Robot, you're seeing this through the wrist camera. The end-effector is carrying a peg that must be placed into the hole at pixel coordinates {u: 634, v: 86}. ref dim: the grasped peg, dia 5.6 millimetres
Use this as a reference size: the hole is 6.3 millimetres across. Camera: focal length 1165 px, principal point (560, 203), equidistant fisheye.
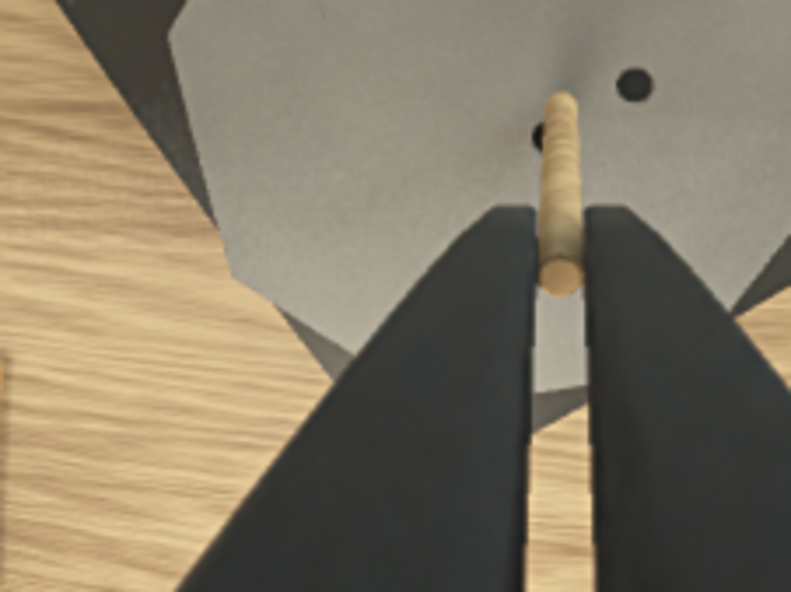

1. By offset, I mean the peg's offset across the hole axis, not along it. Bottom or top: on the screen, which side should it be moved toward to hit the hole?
top
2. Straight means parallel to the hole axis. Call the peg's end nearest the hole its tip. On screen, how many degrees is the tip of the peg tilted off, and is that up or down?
3°, up
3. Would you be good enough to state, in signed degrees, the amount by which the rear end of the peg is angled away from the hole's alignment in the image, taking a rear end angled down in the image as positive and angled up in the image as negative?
+3°
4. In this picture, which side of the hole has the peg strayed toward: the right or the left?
It has strayed toward the left.
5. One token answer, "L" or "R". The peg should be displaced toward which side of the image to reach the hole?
R
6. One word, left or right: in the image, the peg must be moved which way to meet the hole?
right
